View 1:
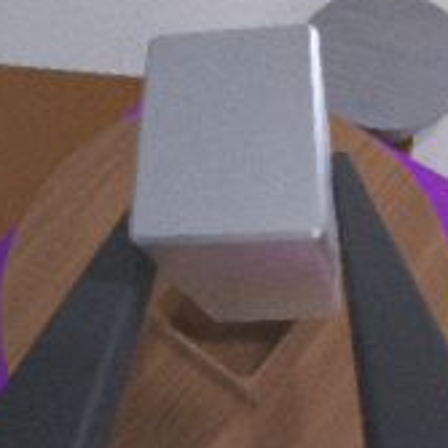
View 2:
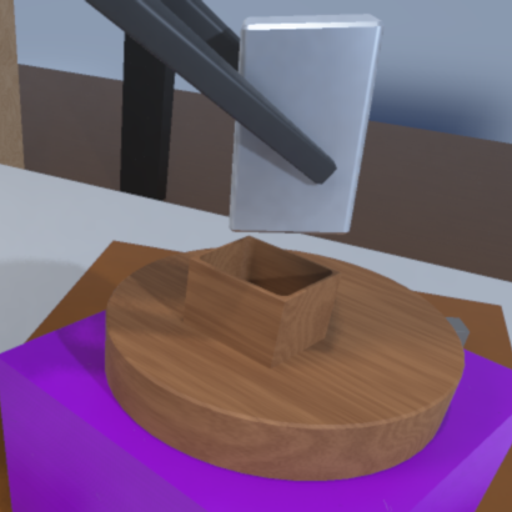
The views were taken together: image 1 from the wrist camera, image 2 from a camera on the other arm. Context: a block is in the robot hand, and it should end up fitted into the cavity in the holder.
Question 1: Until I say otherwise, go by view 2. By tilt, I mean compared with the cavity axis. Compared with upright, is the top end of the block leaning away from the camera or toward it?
away
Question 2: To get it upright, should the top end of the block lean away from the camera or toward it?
toward
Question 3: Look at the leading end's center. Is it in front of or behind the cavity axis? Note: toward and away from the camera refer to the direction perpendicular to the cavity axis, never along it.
in front
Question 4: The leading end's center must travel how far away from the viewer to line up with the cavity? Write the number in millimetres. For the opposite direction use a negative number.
7.7
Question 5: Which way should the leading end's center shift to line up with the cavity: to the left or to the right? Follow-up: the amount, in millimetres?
left, 4.1 mm
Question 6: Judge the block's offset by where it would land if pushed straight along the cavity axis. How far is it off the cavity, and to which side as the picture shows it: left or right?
4.1 mm to the right
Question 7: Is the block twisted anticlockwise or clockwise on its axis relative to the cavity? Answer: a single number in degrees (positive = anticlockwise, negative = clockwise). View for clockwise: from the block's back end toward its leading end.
38
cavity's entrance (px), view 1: (246, 285)
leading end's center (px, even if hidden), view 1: (273, 240)
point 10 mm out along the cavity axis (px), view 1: (241, 271)
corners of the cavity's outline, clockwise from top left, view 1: (246, 197), (343, 259), (246, 383), (148, 309)
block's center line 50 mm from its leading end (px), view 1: (230, 133)
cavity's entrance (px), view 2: (265, 264)
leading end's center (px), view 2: (286, 219)
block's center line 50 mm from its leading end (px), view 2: (308, 33)
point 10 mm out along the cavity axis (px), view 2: (270, 236)
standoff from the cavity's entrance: 19.2 mm
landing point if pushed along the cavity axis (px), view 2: (275, 276)
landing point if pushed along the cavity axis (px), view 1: (280, 271)
